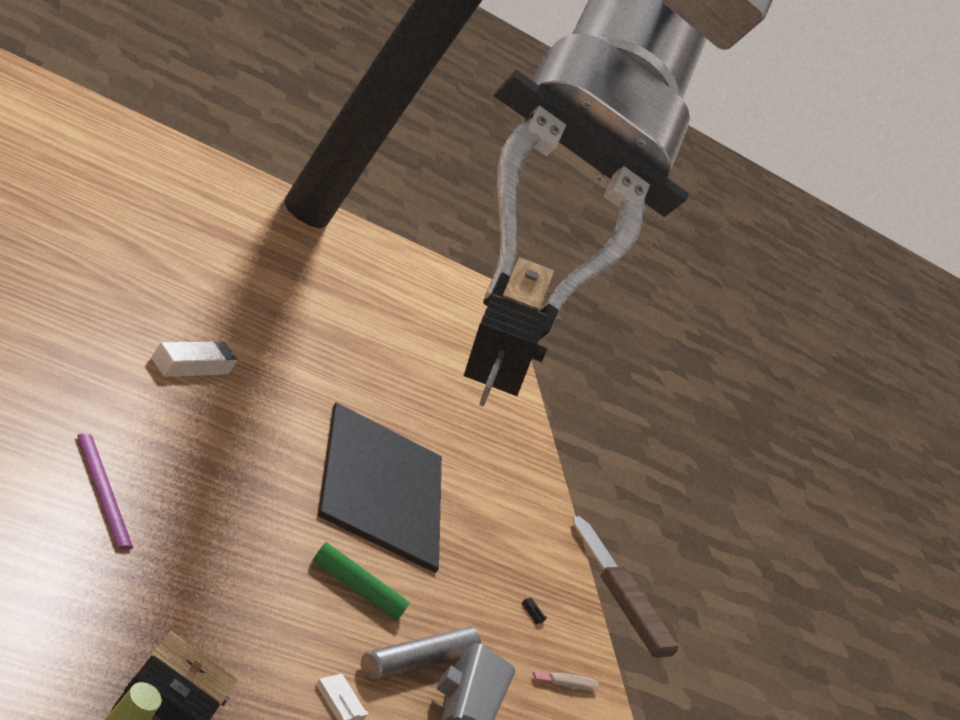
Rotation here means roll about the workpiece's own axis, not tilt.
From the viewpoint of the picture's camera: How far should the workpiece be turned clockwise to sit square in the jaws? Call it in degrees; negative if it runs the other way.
20

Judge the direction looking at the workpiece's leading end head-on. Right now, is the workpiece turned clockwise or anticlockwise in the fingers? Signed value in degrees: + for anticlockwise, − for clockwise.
20

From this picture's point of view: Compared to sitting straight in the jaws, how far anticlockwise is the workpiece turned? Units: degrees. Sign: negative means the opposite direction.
20

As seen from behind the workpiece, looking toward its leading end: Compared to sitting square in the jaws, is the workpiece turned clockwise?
Yes
